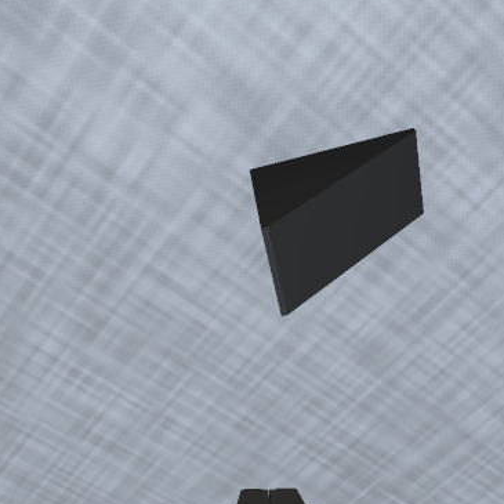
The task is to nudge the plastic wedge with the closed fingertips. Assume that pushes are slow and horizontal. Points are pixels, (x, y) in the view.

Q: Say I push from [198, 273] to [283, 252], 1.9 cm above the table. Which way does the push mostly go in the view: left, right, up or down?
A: right

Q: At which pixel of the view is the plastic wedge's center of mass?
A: [321, 215]

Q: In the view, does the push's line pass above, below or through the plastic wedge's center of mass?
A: Below it

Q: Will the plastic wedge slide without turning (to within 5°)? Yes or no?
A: No
